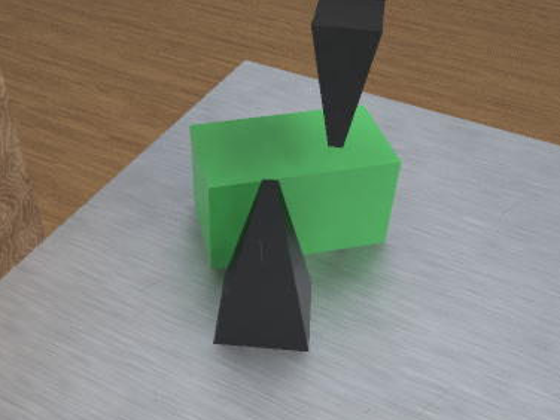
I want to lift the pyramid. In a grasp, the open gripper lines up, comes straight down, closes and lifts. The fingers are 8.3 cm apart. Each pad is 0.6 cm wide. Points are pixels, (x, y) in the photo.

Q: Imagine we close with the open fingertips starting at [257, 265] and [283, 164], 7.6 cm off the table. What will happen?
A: It's held firmly, and lifts cleanly.
